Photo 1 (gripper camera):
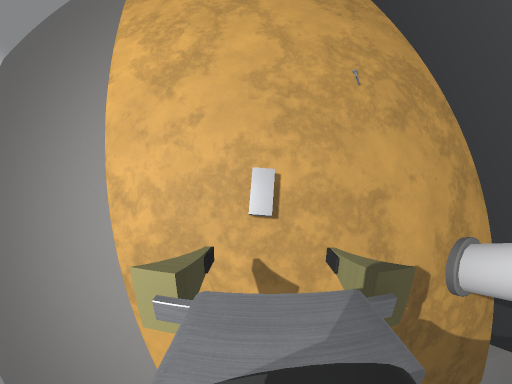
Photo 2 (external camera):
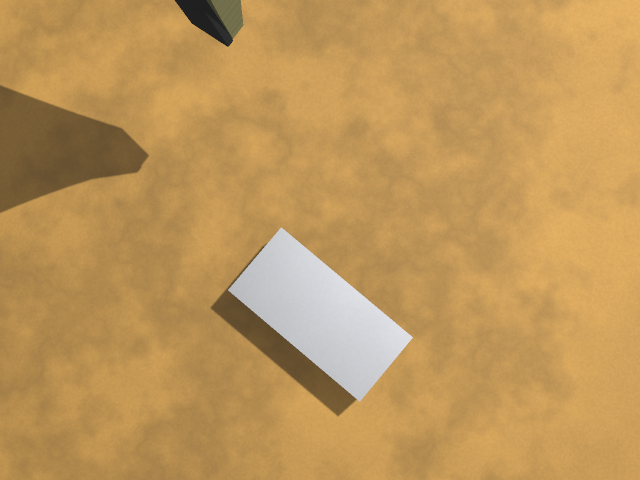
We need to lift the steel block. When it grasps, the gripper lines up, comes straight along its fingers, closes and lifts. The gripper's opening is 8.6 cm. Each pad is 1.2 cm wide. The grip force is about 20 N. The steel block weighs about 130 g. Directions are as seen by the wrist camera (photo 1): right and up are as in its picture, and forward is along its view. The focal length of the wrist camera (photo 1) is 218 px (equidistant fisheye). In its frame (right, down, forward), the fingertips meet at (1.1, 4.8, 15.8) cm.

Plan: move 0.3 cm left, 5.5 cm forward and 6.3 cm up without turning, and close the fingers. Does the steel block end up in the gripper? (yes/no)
no

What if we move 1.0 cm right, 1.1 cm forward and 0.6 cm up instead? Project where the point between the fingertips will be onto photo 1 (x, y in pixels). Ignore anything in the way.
(282, 244)

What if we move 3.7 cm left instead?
(221, 254)

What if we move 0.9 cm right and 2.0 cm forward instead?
(279, 248)

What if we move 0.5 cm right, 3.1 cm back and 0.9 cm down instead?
(281, 282)
